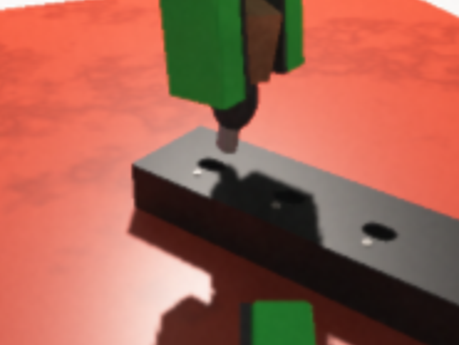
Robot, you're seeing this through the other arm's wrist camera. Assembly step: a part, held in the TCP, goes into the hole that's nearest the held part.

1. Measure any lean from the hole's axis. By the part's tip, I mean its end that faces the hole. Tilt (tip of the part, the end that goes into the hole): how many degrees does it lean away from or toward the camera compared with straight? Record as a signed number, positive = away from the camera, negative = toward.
3°
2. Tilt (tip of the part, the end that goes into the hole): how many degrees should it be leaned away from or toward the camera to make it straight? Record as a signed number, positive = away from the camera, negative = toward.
-3°
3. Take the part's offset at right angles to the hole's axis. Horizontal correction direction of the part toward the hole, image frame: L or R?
L
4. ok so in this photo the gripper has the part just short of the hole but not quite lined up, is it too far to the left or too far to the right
too far to the right
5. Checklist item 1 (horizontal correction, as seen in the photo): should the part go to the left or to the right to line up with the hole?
Left
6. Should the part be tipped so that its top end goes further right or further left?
left
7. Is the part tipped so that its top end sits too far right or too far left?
right
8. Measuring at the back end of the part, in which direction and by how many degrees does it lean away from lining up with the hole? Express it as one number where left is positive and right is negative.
-8°
